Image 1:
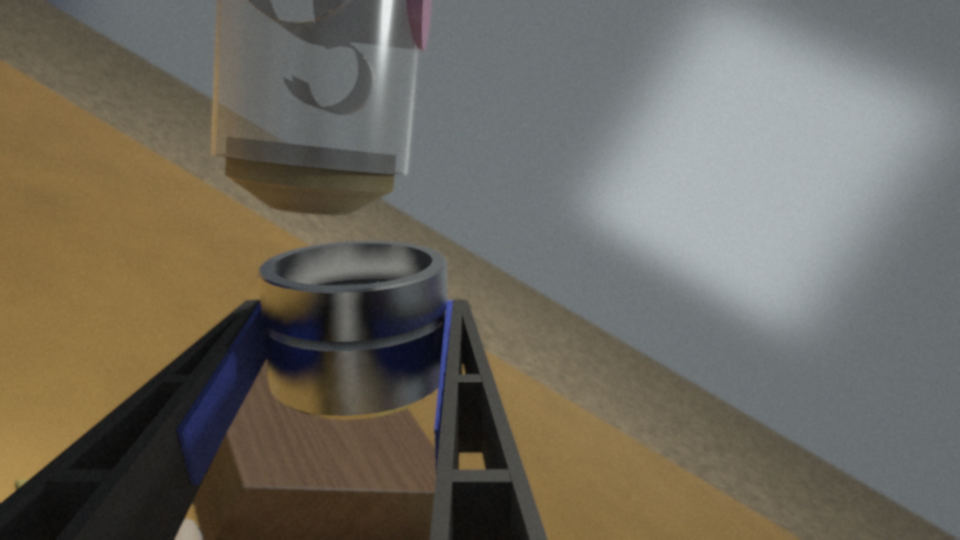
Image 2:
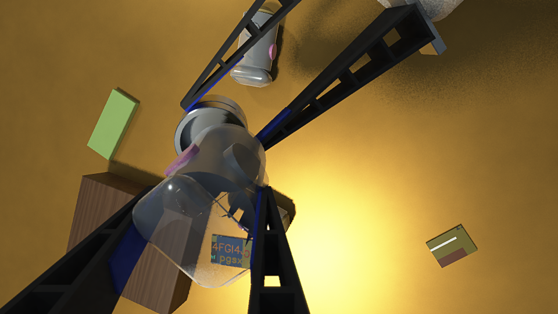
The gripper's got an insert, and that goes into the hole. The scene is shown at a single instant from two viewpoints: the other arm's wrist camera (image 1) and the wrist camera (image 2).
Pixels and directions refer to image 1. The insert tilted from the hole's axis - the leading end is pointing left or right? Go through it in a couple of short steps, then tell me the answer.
Leading end at (310, 210)
30 mm back along its center line: (321, 26)
If it were straight, that would be at (295, 22)
The difference has a component of 25.6 px right
At about 6.45 px/mm, that's 25.6 / 6.45 = 4.0 mm
Its back end leans asin(4.0 / 30) = 8° that way, so its leading end points left
=> left
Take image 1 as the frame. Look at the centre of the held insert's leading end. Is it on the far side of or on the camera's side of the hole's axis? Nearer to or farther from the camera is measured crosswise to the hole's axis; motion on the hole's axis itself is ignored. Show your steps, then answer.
Image 1: leading end at (310, 210), hole at (354, 261)
Image 2: leading end at (230, 152), hole at (212, 143)
Let g be the gap along the axis, d the offset away from image 1's camera, and s the offset to the right in image 1
s ≈ -7.0 mm
In image 1 it looks 9.3 mm out along the axis: 0.96 g + 0.26 d + 0.01 s = 9.3
In image 2 it looks 3.0 mm out along the axis: 0.38 g + 0.84 d - 0.4 s = 3.0
Solving: g = 11.0 mm, d = -4.8 mm
=> camera's side
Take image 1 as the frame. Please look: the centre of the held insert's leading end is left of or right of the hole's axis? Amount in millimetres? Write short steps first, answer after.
Leading end at (310, 210), hole at (354, 261)
Gap along the axis ≈ 10.9 mm
Pushed straight in, it lands at (315, 271)
Its miss has a component of 39.9 px left
Scale that way ≈ 5.67 px/mm
Offset = 39.9 / 5.67 = 7.0 mm
=> 7.0 mm left
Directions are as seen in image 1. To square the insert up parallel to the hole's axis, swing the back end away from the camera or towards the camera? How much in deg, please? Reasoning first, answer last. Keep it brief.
If it were straight, the insert would be seen about 80° from end-on
It's seen about 84° from end-on
Its back end leans 84 - 80 = 4° away from the camera, so its leading end points towards the camera
=> 4° towards
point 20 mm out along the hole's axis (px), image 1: (348, 152)
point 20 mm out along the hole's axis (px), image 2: (209, 161)
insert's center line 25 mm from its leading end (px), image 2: (220, 178)
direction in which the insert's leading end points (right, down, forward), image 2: [0.04, -0.40, 0.92]
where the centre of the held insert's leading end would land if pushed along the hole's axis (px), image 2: (230, 143)
